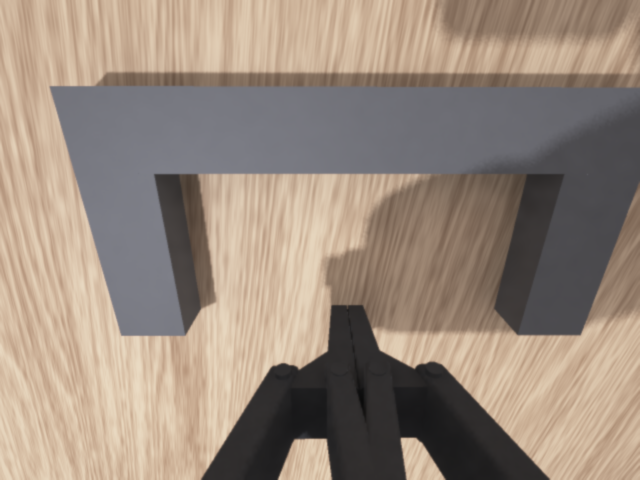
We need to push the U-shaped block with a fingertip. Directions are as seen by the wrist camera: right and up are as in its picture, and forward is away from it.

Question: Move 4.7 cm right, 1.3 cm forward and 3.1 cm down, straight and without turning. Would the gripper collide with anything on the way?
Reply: No.
